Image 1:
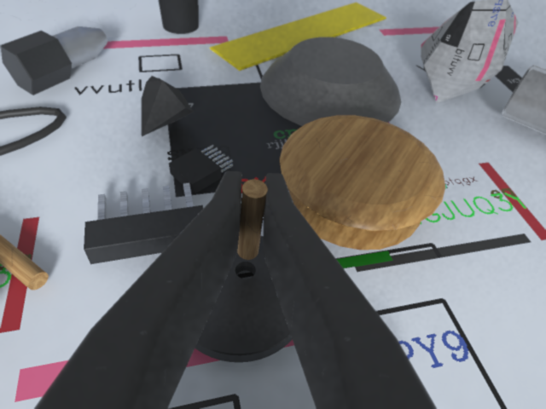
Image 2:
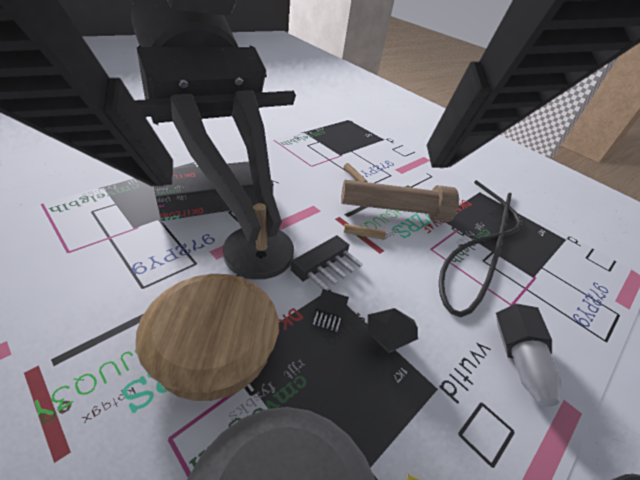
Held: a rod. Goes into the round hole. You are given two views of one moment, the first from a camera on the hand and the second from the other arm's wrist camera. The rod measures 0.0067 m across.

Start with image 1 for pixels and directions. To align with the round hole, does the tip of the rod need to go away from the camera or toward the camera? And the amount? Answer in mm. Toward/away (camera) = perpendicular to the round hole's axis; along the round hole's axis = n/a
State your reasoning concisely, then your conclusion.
Image 1: lower end at (247, 250), round hole at (245, 270)
Image 2: lower end at (261, 246), round hole at (261, 254)
Let g be the gap along the axis, d the offset away from image 1's camera, and s the offset to the right in image 1
s ≈ 0.5 mm
In image 1 it looks 6.2 mm out along the axis: 0.55 g + 0.84 d = 6.2
In image 2 it looks 4.6 mm out along the axis: 0.71 g - 0.65 d - 0.28 s = 4.6
Solving: g = 8.4 mm, d = 1.9 mm
Answer: 1.9 mm toward

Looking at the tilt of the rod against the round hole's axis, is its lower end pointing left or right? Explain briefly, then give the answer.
Lower end at (247, 250)
30 mm back along its center line: (254, 188)
If it were straight, that would be at (250, 185)
The difference has a component of 4.6 px right
At about 3.72 px/mm, that's 4.6 / 3.72 = 1.2 mm
Its upper end leans asin(1.2 / 30) = 2° that way, so its lower end points left
Answer: Left
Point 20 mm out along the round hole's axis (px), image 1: (246, 233)
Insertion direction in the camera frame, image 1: [-0.07, 0.67, 0.74]
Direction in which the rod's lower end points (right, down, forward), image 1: [-0.11, 0.64, 0.76]
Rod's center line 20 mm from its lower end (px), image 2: (260, 221)
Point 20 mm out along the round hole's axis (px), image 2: (261, 230)
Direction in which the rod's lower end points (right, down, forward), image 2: [-0.08, 0.74, 0.66]
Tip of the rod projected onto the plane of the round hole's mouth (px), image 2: (261, 256)
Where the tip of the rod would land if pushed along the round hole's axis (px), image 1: (247, 265)
